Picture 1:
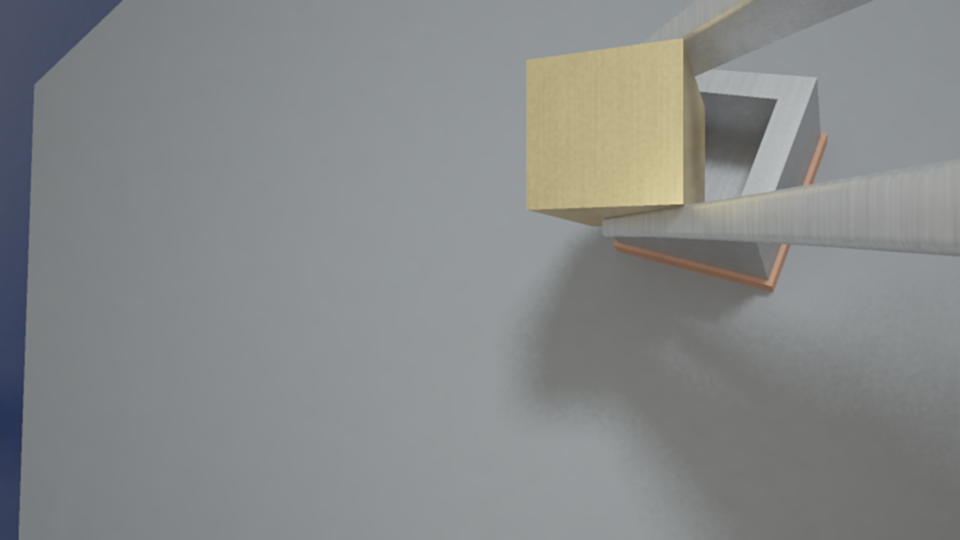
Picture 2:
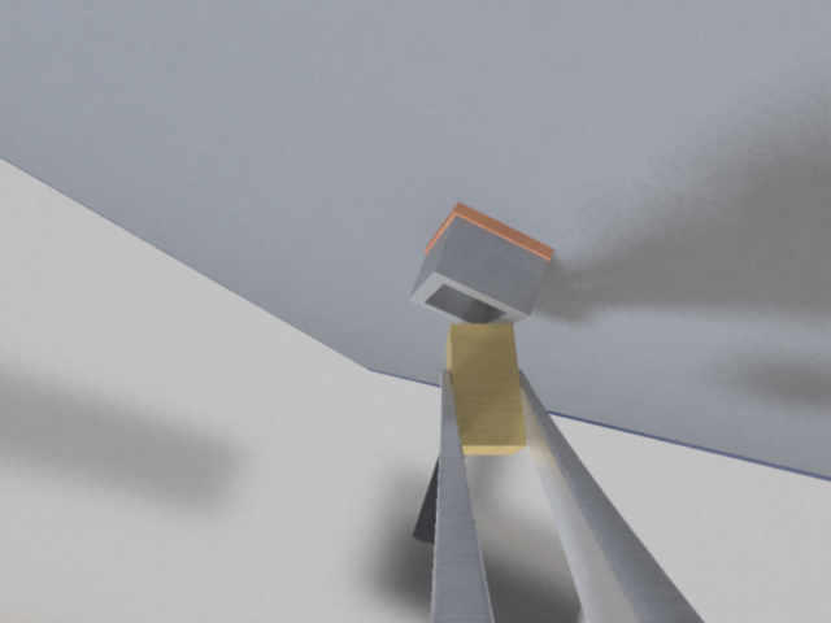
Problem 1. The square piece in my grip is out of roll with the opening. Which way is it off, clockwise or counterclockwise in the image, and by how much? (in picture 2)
Counterclockwise, by 17°.
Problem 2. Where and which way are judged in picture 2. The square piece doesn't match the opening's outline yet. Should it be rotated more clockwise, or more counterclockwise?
It should be rotated more clockwise.
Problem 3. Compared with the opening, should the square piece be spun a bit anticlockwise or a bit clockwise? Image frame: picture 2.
clockwise
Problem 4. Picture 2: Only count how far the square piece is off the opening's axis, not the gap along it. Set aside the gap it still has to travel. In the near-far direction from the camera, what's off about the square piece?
It's too far from the camera.
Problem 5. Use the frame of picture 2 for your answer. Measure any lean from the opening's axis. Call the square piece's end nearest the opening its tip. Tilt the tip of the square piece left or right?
Right
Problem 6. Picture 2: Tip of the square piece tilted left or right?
Left
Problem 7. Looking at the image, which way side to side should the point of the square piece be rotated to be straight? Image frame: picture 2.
Right
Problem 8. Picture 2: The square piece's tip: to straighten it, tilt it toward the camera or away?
Toward, by 7°.
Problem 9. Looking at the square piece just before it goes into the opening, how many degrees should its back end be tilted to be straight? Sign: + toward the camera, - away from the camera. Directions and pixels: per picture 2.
-7°
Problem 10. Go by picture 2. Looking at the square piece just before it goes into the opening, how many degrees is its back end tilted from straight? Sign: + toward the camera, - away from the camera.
+7°
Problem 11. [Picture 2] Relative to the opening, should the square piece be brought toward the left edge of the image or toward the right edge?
It should be brought toward the left edge.
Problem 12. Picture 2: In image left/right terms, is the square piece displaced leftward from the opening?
No
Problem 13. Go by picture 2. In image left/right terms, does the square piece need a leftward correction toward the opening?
Yes
